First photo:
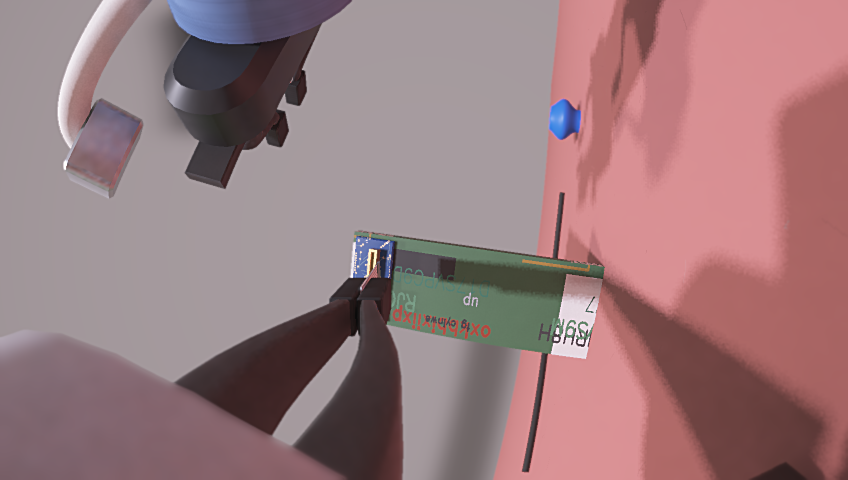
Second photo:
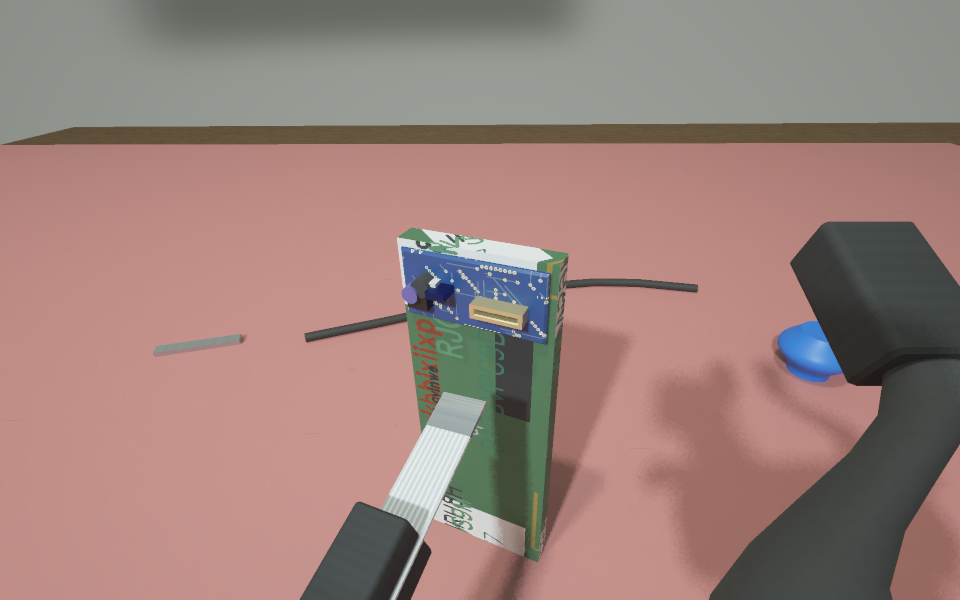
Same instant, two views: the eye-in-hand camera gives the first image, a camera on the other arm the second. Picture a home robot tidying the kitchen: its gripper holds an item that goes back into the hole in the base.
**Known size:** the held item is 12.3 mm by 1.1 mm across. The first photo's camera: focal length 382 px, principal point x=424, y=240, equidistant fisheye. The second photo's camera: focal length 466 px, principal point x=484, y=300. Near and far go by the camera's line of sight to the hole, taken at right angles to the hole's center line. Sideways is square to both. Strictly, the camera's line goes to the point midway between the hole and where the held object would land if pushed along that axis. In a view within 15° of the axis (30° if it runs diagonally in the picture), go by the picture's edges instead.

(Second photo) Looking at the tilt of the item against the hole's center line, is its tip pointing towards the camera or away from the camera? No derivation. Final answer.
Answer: towards

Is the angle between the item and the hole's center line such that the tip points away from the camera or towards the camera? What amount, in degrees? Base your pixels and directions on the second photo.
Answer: 13° towards

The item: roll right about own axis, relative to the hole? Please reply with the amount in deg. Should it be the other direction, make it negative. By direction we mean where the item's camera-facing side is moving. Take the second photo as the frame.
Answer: -6

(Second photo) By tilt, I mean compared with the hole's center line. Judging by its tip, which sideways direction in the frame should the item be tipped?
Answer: Right

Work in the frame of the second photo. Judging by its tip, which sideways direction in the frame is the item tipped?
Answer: Left

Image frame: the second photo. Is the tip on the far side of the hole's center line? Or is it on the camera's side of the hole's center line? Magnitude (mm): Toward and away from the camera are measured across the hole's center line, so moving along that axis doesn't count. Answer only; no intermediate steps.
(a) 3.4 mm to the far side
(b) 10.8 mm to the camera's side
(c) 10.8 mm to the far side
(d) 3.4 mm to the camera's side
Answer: c

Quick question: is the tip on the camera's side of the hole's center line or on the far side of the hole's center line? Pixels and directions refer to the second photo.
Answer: far side
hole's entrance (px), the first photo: x=371, y=264
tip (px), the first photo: x=379, y=274
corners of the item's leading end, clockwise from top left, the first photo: x=377, y=261, x=380, y=261, x=380, y=286, x=378, y=286
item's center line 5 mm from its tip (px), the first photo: x=377, y=276
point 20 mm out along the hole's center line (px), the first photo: x=355, y=270
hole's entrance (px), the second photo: x=495, y=316
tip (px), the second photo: x=465, y=397
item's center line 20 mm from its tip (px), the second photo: x=429, y=469
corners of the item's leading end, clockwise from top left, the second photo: x=443, y=391, x=486, y=401, x=487, y=403, x=444, y=394
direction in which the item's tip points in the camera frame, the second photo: [0.38, -0.69, 0.62]
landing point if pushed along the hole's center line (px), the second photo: x=495, y=352
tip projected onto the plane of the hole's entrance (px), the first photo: x=393, y=267
